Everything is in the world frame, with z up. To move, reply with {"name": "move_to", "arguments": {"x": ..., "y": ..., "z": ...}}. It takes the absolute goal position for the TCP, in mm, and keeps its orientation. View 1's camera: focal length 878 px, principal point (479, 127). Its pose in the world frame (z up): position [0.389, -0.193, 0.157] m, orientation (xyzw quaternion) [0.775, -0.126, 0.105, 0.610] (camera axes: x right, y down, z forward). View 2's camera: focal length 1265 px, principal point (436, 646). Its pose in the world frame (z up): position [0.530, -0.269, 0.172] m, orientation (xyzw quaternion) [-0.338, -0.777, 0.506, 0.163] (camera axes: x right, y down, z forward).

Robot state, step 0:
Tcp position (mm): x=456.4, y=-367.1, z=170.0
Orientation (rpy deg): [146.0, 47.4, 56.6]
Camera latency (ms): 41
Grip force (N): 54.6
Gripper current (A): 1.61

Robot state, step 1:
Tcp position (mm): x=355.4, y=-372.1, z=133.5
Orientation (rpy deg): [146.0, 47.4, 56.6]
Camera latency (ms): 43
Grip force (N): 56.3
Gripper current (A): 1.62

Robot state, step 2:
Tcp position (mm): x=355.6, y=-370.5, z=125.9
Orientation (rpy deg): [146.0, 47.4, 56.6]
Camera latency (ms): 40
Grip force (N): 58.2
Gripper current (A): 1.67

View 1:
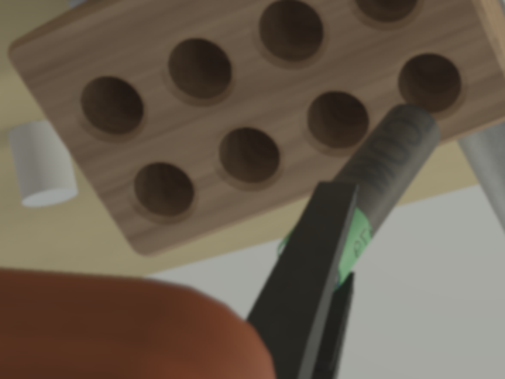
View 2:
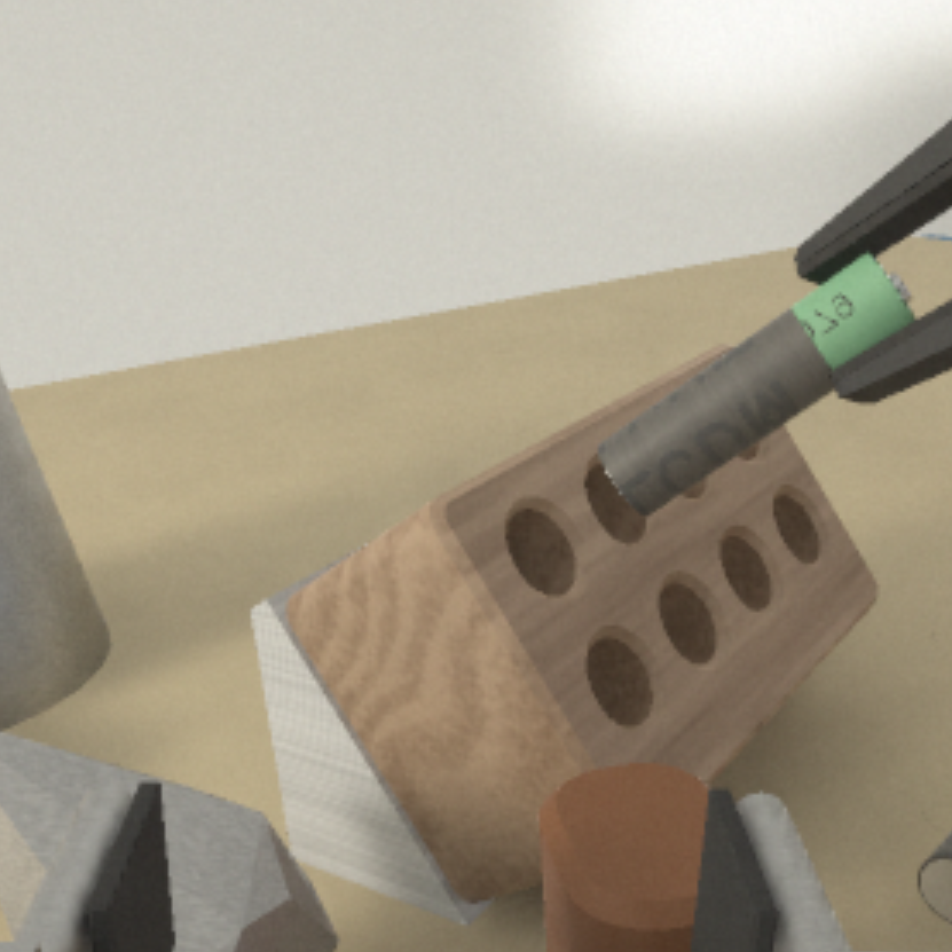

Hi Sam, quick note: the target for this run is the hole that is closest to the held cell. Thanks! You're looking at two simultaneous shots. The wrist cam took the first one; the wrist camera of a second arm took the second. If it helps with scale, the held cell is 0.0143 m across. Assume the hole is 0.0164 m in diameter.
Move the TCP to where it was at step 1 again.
{"name": "move_to", "arguments": {"x": 355.4, "y": -372.1, "z": 133.5}}

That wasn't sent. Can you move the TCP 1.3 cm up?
{"name": "move_to", "arguments": {"x": 355.6, "y": -370.5, "z": 138.9}}
